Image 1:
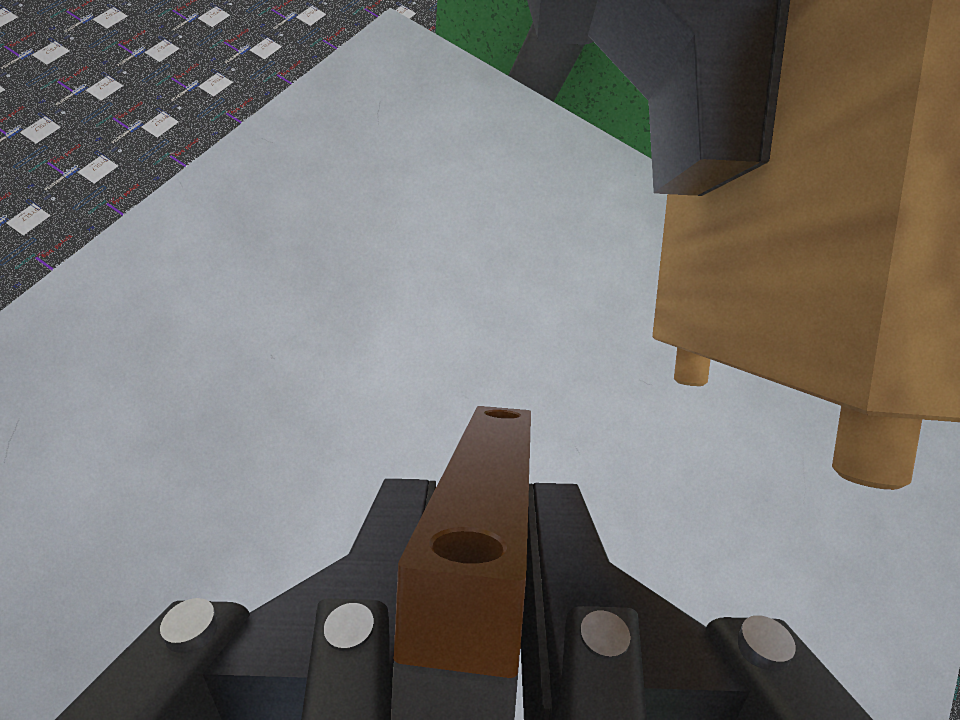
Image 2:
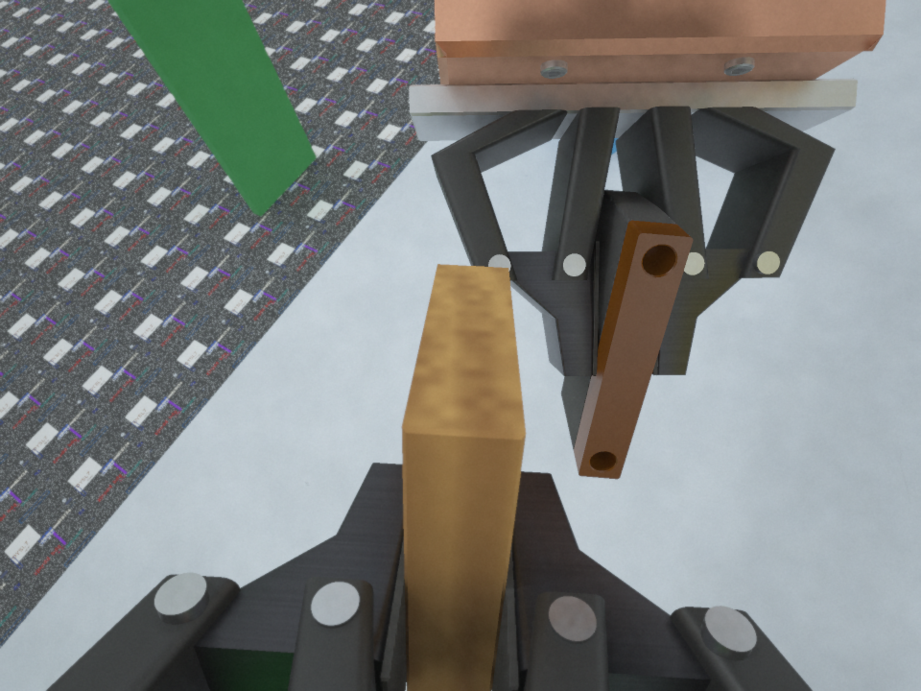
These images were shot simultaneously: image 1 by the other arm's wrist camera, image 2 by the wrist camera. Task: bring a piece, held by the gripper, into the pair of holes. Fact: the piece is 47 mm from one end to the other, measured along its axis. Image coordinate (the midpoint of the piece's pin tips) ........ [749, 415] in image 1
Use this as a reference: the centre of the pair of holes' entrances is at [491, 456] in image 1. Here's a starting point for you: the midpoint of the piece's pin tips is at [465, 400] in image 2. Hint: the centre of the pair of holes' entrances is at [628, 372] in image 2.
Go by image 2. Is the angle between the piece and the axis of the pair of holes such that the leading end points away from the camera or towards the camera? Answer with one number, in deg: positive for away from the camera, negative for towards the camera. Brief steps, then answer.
Leading end at [465, 400]
30 mm back along its center line: [458, 522]
If it were straight, that would be at [458, 522]
The difference has a component of 0.0 px away from the camera
At about 5.0 px/mm, that's 0.0 / 5.0 = 0.0 mm
Its back end leans asin(0.0 / 30) = 0° that way
Final answer: 0
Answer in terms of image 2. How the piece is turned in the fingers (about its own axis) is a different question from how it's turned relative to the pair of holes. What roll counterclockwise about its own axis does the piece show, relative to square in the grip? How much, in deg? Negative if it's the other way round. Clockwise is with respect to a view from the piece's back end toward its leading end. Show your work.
Across its leading end, its midline runs from [451, 400] to [478, 401]
Square in the fingers, that would run from [451, 400] to [478, 401]
So it's rolled about 0°
Final answer: 0
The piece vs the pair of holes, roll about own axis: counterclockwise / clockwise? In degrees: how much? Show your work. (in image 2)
Across its leading end, its midline runs from [451, 400] to [478, 401]
Matched to the pair of holes, that would run from [452, 399] to [478, 402]
So it's rolled about 2° counterclockwise
Final answer: 2° counterclockwise
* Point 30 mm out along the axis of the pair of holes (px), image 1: [508, 209]
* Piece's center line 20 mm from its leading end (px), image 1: [770, 256]
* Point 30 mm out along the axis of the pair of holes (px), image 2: [675, 480]
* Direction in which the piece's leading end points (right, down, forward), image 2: [0.04, -0.50, 0.87]
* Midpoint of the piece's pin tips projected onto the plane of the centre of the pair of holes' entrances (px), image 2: [466, 381]
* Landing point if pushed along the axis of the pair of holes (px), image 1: [742, 466]
